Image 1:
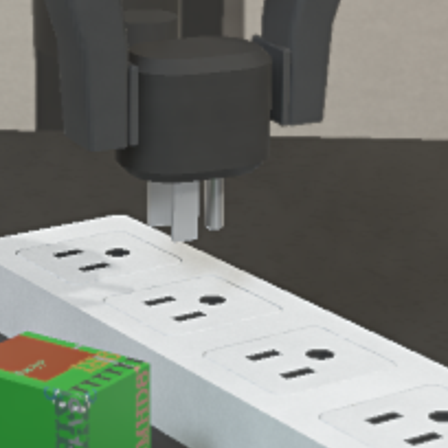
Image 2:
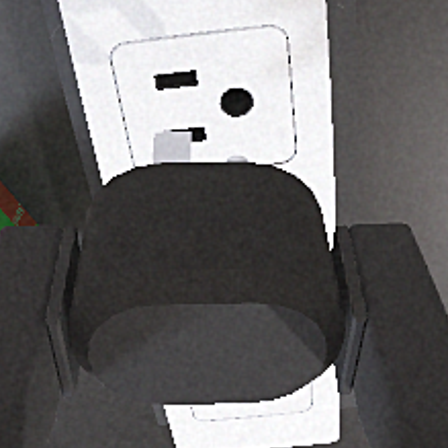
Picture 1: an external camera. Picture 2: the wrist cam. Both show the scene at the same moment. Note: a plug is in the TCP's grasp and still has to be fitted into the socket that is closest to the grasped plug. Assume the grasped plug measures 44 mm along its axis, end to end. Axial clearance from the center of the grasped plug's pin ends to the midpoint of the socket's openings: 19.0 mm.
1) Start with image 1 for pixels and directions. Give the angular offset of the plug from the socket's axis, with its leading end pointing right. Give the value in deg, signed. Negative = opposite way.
-1
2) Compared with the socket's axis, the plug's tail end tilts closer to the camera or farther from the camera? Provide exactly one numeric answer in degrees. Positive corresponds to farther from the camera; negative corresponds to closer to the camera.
0
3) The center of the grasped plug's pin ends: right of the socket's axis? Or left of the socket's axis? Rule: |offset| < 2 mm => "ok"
ok
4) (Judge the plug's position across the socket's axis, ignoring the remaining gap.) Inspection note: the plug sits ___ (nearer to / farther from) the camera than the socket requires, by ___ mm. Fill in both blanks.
Nearer to, 1 mm
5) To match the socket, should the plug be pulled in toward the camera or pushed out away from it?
Pushed out
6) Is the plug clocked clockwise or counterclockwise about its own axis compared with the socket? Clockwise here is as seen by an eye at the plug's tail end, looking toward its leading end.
Clockwise
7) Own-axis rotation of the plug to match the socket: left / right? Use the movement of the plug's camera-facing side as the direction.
Right
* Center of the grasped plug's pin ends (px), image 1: (191, 230)
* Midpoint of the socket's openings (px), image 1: (192, 304)
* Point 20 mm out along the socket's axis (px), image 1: (192, 224)
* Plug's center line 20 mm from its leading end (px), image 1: (192, 148)
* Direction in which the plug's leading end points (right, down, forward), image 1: [-0.01, 0.97, 0.23]
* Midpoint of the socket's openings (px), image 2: (206, 105)
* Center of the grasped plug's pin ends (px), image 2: (203, 164)
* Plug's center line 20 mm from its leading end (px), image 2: (204, 238)
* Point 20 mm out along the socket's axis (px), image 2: (207, 163)
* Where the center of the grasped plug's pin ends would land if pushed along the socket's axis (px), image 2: (203, 109)
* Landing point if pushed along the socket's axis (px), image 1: (191, 306)
